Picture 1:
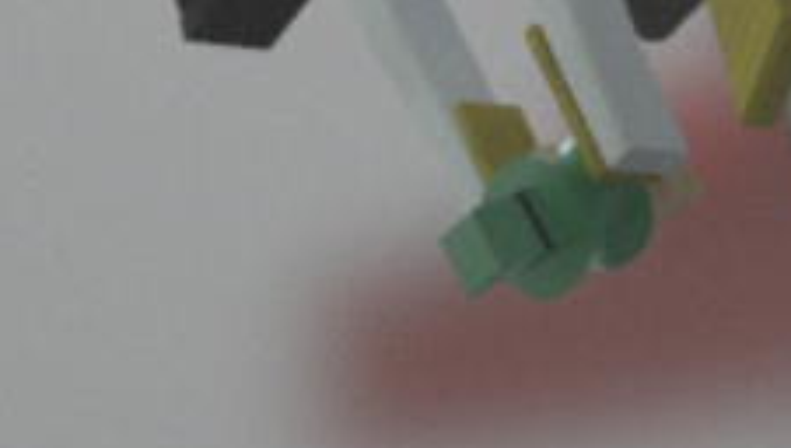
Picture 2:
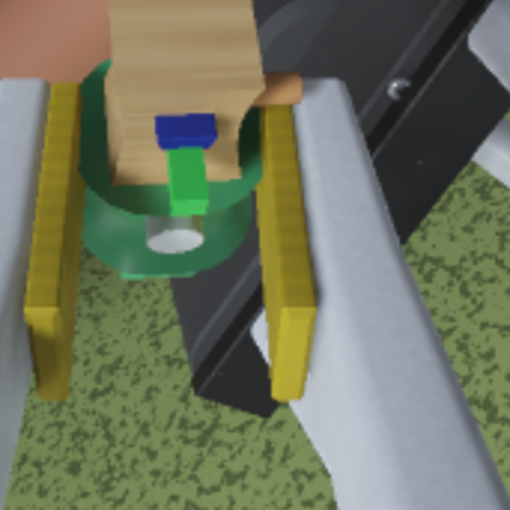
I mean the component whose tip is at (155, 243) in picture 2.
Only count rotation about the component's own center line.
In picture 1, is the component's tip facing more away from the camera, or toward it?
toward

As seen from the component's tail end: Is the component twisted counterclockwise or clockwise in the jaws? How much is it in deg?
counterclockwise, 5 deg
